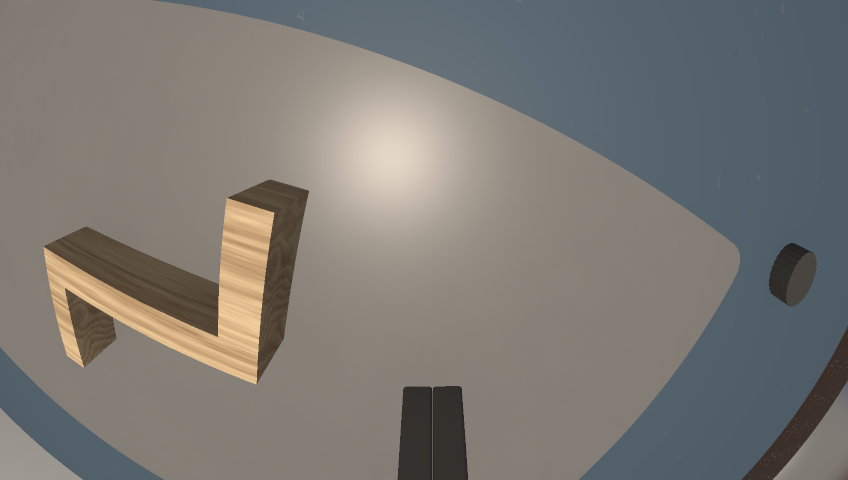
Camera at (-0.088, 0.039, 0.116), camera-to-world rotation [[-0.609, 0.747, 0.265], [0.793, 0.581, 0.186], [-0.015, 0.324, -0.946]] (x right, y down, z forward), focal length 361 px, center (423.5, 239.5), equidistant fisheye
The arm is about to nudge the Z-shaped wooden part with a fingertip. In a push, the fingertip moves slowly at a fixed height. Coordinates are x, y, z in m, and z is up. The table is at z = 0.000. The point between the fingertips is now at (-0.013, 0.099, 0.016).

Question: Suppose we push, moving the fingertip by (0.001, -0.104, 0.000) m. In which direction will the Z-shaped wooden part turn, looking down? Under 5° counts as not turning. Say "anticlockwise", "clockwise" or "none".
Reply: anticlockwise

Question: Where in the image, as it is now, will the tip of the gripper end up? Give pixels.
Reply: (192, 235)

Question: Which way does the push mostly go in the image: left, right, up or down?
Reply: left
